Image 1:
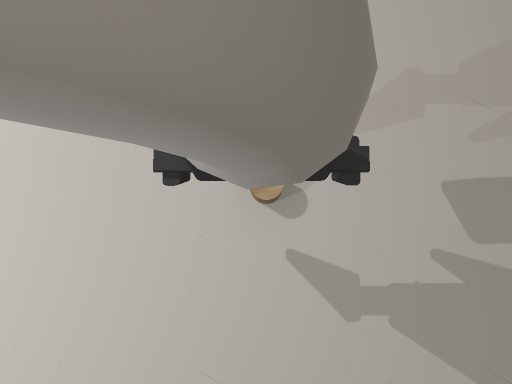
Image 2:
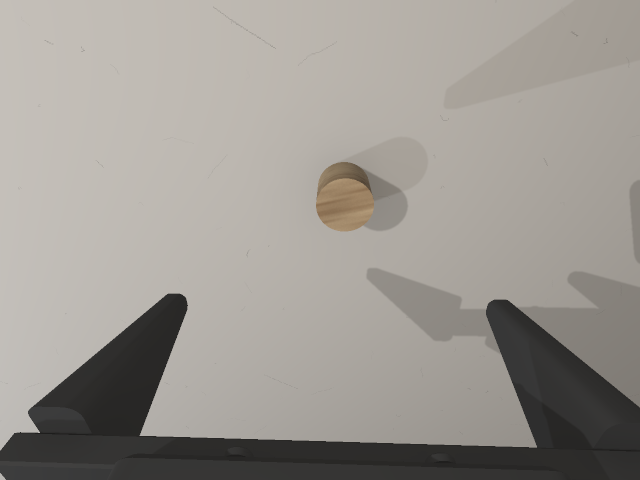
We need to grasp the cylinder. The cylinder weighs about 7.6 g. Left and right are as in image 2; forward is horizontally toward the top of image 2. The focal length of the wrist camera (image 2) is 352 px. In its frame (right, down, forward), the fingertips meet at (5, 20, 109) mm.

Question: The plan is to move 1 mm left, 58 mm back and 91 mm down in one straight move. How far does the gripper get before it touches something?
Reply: About 101 mm

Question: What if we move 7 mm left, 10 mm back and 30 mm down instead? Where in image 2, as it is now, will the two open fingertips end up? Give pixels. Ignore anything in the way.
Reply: (200, 273) and (433, 276)

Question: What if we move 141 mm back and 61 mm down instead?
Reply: (259, 408) and (400, 412)

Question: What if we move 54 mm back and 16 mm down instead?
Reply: (223, 376) and (442, 381)

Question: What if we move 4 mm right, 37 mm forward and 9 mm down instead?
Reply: (186, 178) and (518, 181)
